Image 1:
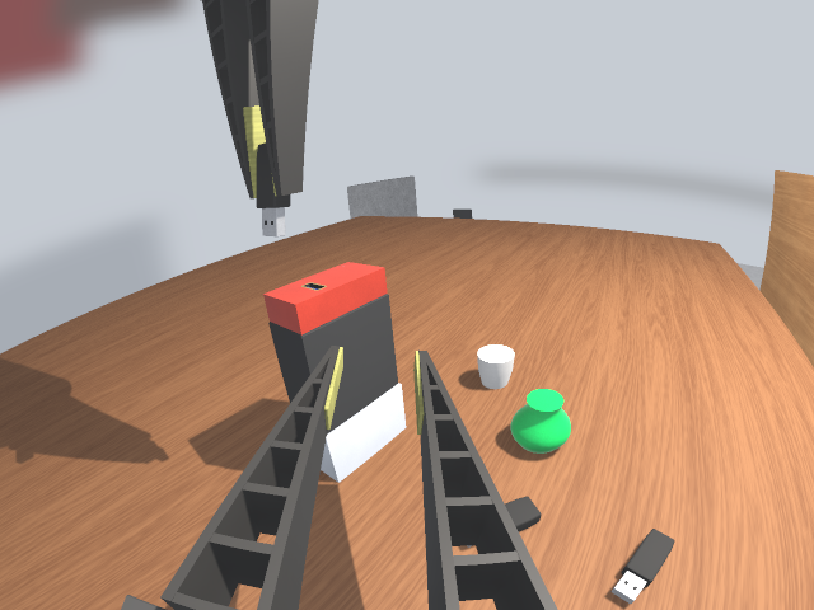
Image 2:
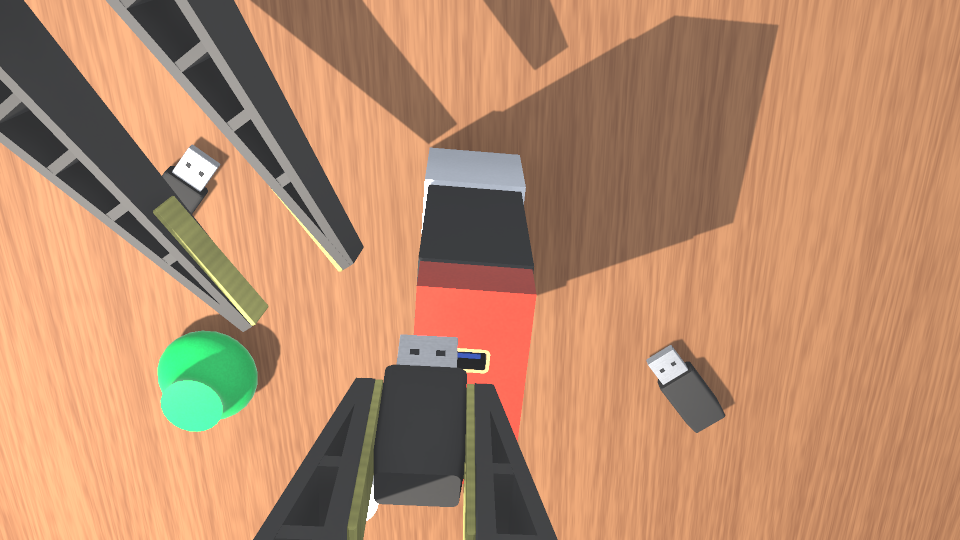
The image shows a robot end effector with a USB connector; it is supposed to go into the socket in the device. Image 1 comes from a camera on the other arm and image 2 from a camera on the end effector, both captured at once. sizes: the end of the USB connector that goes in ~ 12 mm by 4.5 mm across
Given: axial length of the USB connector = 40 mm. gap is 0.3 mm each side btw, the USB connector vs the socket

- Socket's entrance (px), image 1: [313, 286]
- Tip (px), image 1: [273, 235]
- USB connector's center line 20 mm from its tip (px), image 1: [272, 188]
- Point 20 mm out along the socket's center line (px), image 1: [307, 247]
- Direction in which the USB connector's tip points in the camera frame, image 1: [-0.02, 0.97, 0.25]
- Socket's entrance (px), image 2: [461, 360]
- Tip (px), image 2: [428, 343]
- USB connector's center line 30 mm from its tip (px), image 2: [420, 448]
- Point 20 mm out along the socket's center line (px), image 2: [460, 404]
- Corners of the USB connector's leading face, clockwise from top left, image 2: [400, 333], [458, 336], [457, 353], [400, 350]
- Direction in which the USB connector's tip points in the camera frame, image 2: [0.00, -0.56, 0.83]
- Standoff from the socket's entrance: 31.4 mm
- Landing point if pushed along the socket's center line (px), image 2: [434, 279]
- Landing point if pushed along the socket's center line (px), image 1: [286, 304]

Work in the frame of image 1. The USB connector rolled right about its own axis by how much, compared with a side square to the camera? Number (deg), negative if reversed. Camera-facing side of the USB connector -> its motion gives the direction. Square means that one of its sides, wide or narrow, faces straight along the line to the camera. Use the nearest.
32

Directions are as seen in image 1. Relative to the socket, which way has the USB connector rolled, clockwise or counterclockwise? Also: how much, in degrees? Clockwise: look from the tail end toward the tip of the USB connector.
Counterclockwise, 1 deg

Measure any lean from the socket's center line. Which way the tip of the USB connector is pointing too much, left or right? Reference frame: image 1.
It points too much to the left.

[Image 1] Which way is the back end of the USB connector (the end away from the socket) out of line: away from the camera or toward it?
Away from the camera

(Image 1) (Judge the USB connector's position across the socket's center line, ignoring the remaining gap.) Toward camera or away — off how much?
18.7 mm toward the camera.

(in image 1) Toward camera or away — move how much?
18.7 mm away from the camera.
